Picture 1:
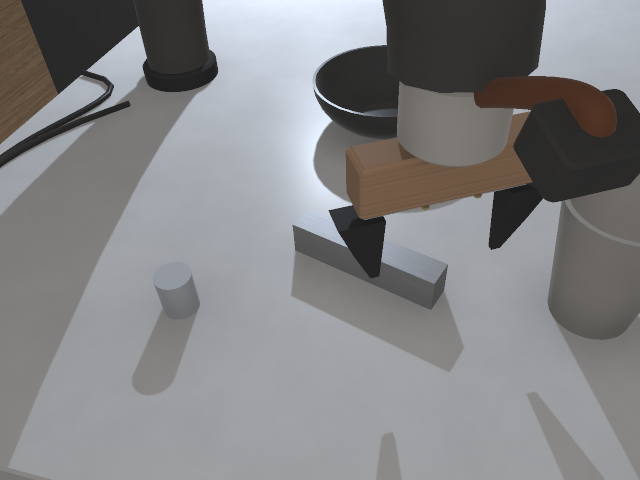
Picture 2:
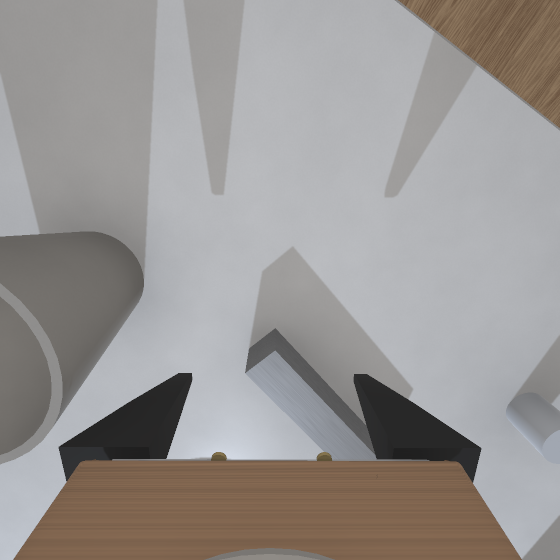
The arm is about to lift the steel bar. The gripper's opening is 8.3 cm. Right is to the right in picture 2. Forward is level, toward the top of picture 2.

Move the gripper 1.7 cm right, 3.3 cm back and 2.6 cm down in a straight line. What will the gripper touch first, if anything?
Nothing
